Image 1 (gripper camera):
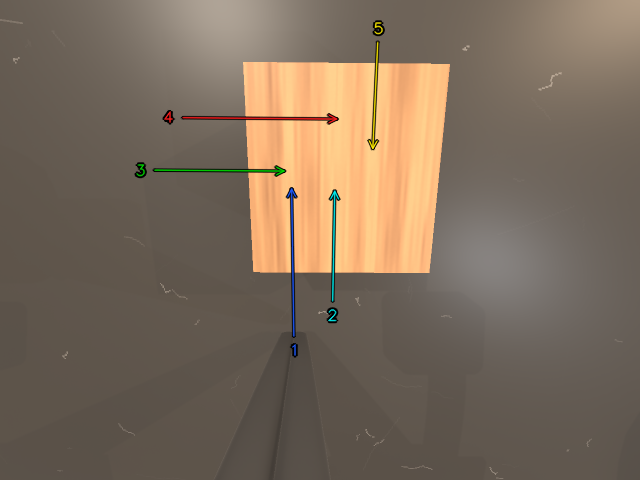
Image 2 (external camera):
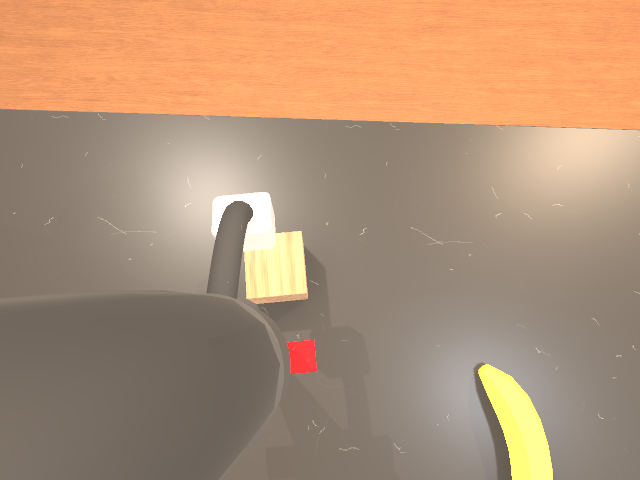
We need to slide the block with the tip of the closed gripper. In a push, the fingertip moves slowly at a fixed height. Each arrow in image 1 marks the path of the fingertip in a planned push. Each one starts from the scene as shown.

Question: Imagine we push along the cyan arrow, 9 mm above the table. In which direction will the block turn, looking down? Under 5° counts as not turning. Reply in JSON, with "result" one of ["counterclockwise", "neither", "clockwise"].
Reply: {"result": "neither"}

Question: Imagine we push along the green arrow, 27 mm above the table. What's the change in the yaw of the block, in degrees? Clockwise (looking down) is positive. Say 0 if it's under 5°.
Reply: 0
